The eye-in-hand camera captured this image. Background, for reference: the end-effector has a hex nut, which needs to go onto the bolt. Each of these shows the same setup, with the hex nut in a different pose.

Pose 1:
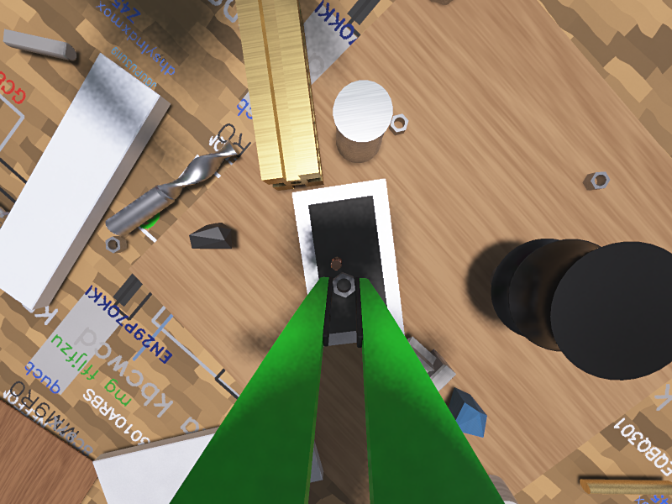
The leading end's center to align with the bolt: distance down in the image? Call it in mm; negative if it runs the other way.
-6.5
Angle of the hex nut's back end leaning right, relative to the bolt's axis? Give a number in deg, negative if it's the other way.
0
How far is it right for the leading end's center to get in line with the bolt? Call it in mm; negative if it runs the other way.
-4.4
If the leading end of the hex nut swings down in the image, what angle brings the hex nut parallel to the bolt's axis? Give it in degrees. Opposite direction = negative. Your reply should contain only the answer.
0
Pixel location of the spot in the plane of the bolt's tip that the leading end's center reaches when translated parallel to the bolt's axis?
(344, 276)
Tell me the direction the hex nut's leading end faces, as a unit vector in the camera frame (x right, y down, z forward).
[0.04, -0.08, 1.00]

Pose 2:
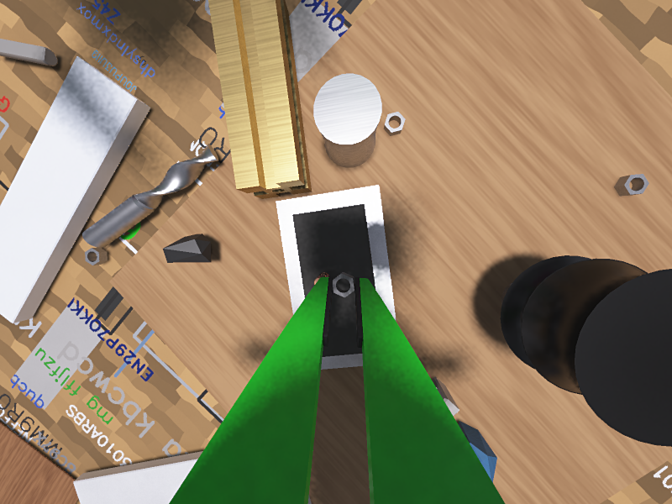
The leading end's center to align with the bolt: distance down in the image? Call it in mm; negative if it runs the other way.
+0.4
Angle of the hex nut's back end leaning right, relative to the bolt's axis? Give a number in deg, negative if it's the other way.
-5
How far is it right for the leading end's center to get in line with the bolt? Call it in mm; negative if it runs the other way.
-12.0
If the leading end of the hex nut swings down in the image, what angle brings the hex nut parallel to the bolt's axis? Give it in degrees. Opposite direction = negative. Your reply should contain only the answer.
-1
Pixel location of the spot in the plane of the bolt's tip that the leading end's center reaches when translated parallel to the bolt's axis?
(344, 282)
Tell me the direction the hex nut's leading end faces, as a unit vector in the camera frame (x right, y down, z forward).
[0.18, -0.06, 0.98]

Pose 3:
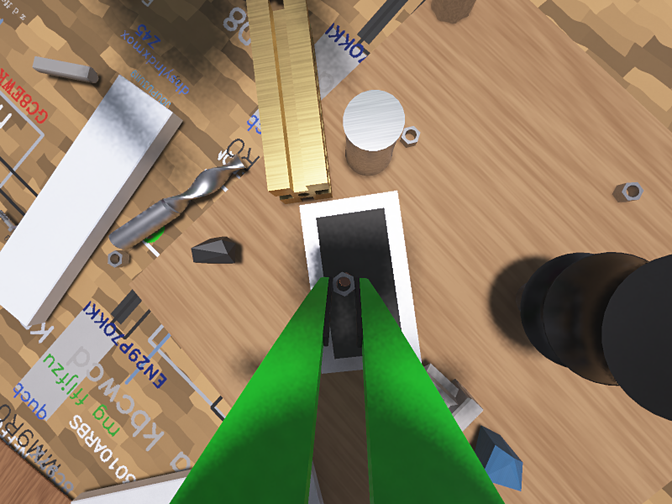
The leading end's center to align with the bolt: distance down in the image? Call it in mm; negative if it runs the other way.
-1.2
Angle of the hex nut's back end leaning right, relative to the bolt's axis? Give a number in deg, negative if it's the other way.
-4
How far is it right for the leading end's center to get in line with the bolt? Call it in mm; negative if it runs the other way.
0.0
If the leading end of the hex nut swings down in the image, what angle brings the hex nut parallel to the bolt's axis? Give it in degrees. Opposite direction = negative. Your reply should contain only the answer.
-11
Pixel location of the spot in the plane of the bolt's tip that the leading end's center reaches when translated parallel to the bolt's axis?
(345, 283)
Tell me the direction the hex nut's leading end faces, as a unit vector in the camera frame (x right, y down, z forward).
[0.14, 0.21, 0.97]

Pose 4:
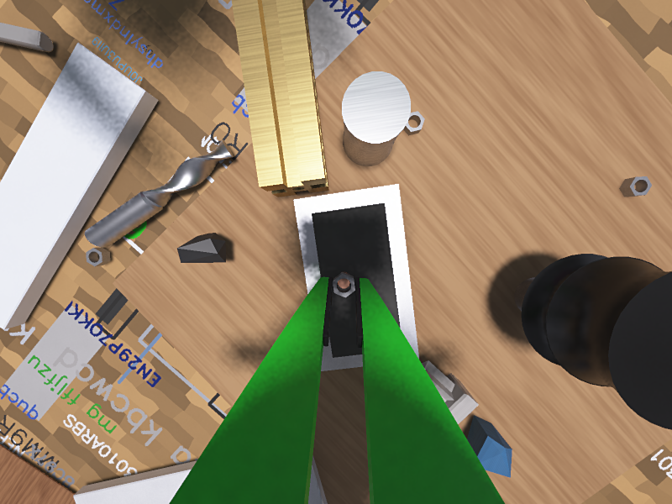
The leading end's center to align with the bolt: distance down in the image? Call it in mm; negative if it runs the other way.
0.0
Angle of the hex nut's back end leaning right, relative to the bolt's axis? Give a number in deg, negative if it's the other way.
0
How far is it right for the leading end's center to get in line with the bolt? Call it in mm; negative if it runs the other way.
0.0
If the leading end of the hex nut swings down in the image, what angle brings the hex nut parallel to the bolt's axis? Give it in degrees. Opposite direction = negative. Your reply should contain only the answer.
0
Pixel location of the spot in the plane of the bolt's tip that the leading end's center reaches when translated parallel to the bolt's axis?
(343, 282)
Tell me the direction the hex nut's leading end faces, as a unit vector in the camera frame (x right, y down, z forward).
[0.04, -0.08, 1.00]

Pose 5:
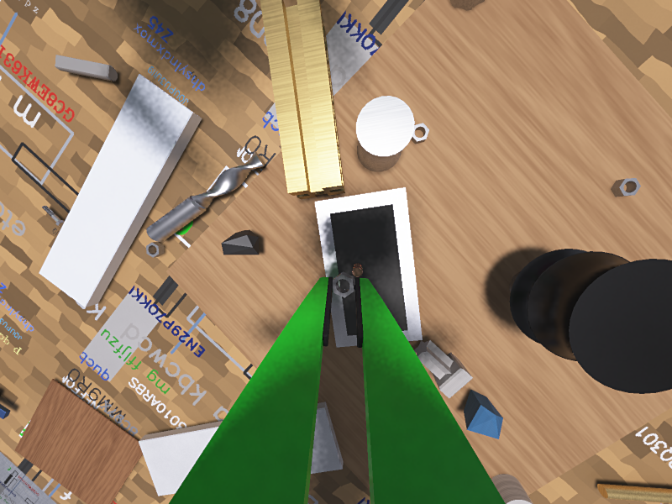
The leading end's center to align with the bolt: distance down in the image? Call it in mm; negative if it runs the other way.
-0.5
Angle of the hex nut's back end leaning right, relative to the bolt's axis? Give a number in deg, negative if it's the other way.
-7
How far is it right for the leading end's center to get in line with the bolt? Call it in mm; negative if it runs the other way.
+5.7
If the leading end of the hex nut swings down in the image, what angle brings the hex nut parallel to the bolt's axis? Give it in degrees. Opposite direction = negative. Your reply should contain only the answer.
+3
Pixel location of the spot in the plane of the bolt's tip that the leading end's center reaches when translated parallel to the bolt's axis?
(347, 272)
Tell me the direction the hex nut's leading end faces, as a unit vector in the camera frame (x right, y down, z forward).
[0.21, -0.16, 0.96]

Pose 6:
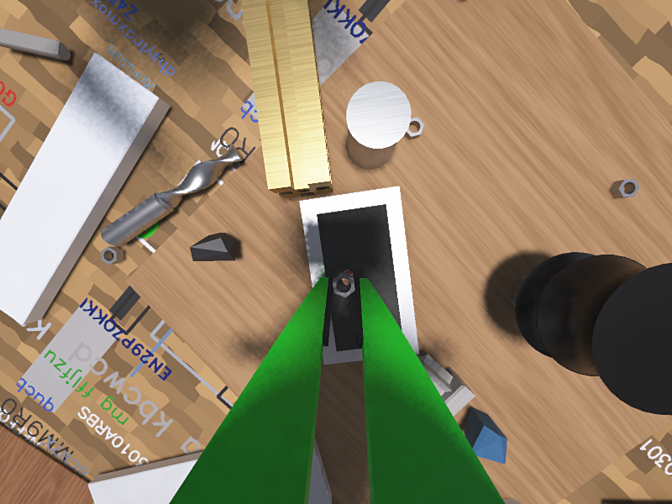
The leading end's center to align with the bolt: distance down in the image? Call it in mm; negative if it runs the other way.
-0.2
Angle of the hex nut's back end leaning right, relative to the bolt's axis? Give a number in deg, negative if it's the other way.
-2
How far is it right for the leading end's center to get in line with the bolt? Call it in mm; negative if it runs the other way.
+1.8
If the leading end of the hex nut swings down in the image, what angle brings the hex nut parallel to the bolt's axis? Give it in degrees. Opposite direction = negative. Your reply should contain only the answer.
0
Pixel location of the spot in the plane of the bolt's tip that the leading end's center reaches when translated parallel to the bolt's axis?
(344, 280)
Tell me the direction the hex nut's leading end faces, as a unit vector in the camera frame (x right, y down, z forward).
[0.08, -0.08, 0.99]

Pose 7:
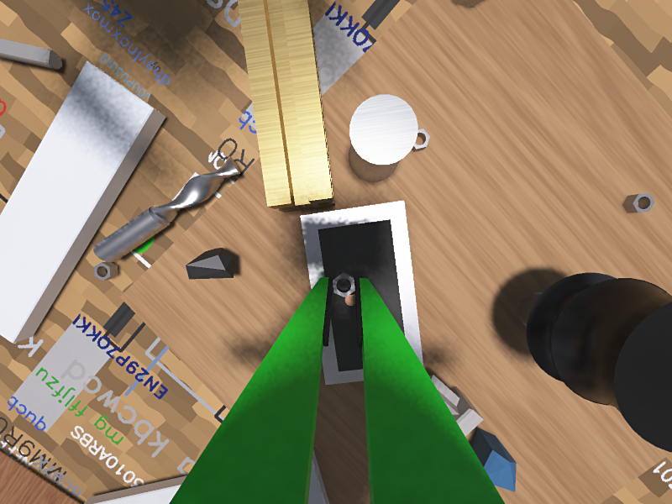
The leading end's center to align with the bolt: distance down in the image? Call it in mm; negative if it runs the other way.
+8.6
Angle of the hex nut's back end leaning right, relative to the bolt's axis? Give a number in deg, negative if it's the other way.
-1
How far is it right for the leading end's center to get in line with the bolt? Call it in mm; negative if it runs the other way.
+3.3
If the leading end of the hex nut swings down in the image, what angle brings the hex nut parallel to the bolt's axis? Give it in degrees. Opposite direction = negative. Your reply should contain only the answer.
-2
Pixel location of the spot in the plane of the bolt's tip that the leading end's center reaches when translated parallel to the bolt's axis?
(344, 282)
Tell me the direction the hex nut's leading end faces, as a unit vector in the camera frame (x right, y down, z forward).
[0.06, -0.04, 1.00]

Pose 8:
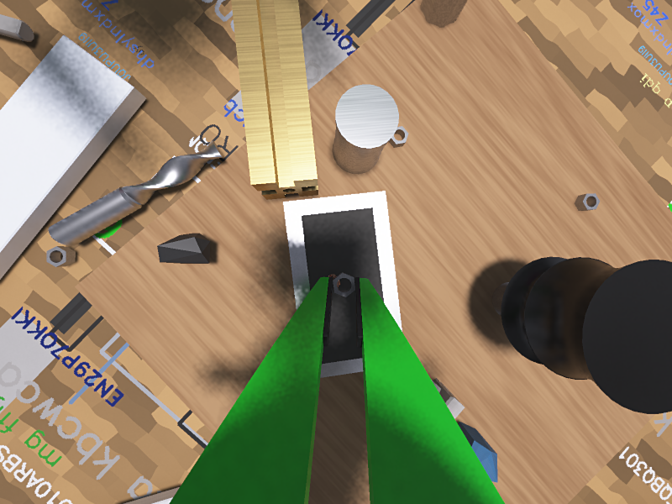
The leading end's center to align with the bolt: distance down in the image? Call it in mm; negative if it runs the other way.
-0.2
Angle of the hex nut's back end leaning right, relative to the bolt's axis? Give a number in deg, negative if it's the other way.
-3
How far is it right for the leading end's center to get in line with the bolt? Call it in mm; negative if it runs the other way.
-4.6
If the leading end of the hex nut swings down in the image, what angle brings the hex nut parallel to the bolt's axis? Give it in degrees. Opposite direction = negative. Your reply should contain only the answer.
-1
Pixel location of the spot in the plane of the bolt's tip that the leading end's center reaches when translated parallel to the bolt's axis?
(343, 283)
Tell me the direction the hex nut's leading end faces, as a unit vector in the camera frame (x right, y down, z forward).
[-0.01, 0.02, 1.00]
